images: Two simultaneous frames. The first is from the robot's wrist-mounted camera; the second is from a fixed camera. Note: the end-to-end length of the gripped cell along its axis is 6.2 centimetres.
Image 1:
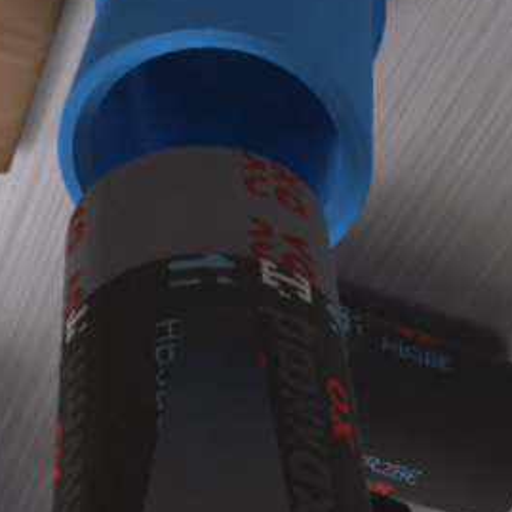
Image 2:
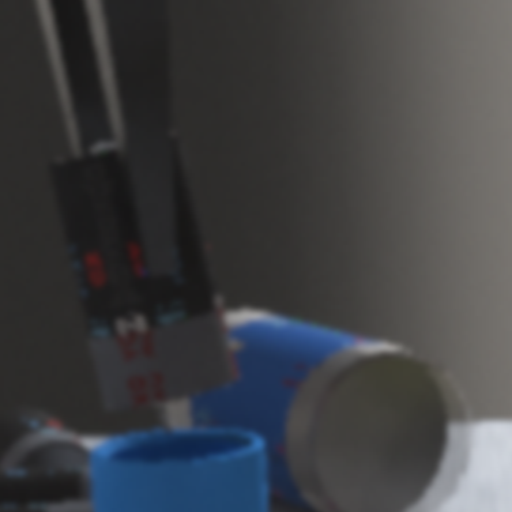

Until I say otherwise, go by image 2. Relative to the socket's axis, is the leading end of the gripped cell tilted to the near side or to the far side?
Near side
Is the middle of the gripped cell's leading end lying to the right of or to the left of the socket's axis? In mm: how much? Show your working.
Leading end at x=172, y=394, socket at x=176, y=445
Gap along the axis ≈ 11.8 mm
Pushed straight in, it lands at x=175, y=442
Its miss has a component of 0.5 px left
Scale that way ≈ 4.16 px/mm
Offset = 0.5 / 4.16 = 0.1 mm
Answer: Left, 0.1 mm
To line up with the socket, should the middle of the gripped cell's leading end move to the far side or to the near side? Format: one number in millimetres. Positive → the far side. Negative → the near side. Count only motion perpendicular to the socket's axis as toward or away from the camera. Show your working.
Image 2: leading end at x=172, y=394, socket at x=176, y=445
Image 1: leading end at x=197, y=242, socket at x=213, y=165
Let g be the gap along the axis, d the offset away from image 2's camera, and s the offset to the right in image 2
s ≈ -0.1 mm
In image 2 it looks 12.3 mm out along the axis: 0.98 g + 0.19 d = 12.3
In image 1 it looks 9.9 mm out along the axis: 0.59 g + 0.8 d - 0.1 s = 9.9
Solving: g = 11.8 mm, d = 3.6 mm
Answer: -3.6
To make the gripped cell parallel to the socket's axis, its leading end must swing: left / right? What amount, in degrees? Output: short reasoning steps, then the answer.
Leading end at x=172, y=394
50 mm back along its center line: x=124, y=192
If it were straight, that would be at x=159, y=187
The difference has a component of 35.3 px left
At about 4.17 px/mm, that's 35.3 / 4.17 = 8.5 mm
Its rear end leans asin(8.5 / 50) = 10° that way, so its leading end points right
Answer: Left, 10°
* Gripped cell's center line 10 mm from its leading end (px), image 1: x=200, y=301
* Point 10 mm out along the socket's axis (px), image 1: x=205, y=211
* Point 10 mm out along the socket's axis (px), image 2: x=173, y=404
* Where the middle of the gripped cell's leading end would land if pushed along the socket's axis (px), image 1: x=206, y=187
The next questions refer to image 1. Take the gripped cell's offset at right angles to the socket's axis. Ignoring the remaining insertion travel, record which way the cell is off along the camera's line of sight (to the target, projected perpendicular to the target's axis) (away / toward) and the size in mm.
Away, 3.7 mm
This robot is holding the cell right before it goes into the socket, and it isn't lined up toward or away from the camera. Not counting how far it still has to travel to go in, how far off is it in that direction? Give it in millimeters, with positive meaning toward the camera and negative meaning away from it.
-3.7 mm
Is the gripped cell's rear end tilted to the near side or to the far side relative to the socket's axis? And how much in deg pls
Far side, 5°
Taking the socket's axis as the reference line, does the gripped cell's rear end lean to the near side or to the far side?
Far side
